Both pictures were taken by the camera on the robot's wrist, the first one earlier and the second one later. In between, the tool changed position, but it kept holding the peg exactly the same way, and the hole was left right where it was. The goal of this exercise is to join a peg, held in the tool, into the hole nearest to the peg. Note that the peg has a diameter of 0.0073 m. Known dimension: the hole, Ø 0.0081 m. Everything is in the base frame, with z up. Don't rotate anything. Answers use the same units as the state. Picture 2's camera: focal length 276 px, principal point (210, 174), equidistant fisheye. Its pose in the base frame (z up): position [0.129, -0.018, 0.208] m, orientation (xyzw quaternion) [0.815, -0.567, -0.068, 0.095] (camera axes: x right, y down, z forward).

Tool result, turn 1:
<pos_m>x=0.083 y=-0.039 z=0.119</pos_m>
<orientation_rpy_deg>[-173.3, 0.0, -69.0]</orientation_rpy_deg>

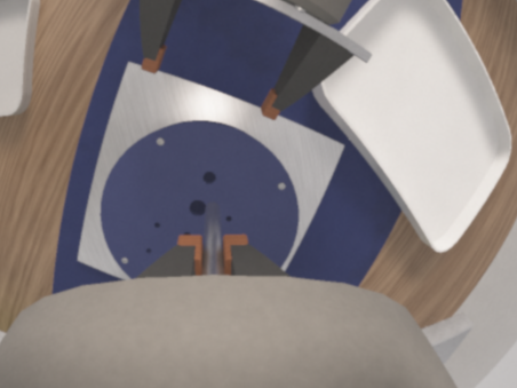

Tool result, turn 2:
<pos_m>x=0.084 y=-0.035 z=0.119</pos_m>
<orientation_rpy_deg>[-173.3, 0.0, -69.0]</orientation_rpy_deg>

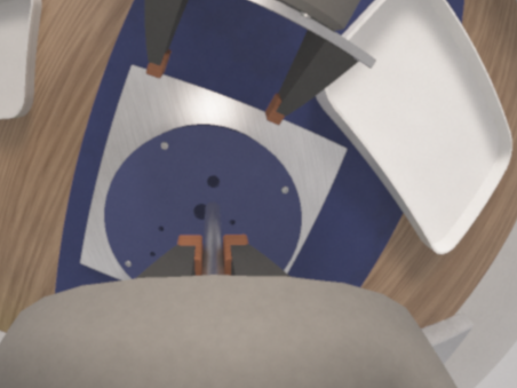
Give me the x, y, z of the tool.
x=0.084 y=-0.035 z=0.119
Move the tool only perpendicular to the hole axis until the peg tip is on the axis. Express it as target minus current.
x=0.003 y=0.000 z=0.000
